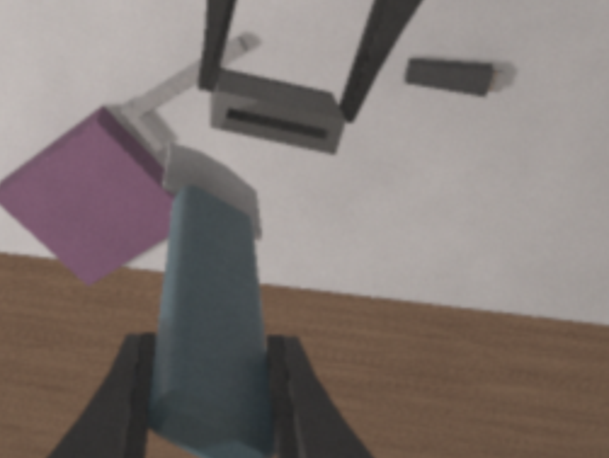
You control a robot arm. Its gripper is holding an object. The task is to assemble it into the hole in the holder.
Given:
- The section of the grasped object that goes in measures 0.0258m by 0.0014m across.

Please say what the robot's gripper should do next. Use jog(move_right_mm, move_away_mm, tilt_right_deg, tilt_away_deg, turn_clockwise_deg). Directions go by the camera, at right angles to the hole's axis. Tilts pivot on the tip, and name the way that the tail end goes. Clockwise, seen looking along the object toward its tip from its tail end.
jog(17.7, -7.6, 0, 0, -18)
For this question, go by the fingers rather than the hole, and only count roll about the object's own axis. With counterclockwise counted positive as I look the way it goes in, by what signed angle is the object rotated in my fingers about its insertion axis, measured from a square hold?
-31°
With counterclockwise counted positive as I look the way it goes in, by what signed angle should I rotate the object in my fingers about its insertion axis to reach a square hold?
31°
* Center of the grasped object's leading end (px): (212, 159)
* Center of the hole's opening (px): (277, 123)
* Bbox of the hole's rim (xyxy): [225, 107, 329, 140]
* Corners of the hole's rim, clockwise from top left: (227, 107), (329, 129), (326, 140), (225, 117)
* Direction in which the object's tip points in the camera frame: [0.06, -0.39, 0.92]
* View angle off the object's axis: 18 degrees
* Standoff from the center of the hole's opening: 0.7 mm
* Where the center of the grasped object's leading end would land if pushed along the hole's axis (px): (212, 158)
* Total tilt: 1 degree
